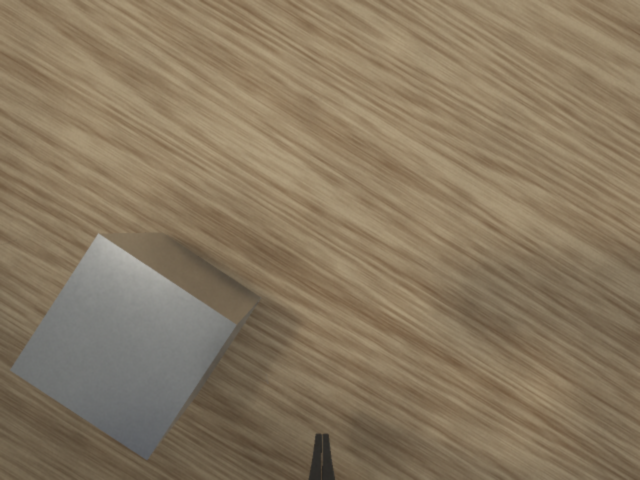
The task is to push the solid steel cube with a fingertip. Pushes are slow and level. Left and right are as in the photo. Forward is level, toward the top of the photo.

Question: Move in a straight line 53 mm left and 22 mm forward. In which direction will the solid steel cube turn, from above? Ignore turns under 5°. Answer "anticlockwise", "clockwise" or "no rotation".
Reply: clockwise

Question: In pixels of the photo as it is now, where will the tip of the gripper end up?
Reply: [169, 393]

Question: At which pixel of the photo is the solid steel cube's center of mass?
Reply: [156, 328]

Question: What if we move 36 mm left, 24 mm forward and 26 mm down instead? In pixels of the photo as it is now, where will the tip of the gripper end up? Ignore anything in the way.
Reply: [234, 362]

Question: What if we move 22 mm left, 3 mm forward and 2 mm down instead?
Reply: [259, 444]

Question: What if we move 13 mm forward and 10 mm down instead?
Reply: [322, 407]

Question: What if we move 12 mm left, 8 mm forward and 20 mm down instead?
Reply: [292, 409]

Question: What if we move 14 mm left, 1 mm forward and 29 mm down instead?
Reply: [288, 415]

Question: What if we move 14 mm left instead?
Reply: [280, 455]
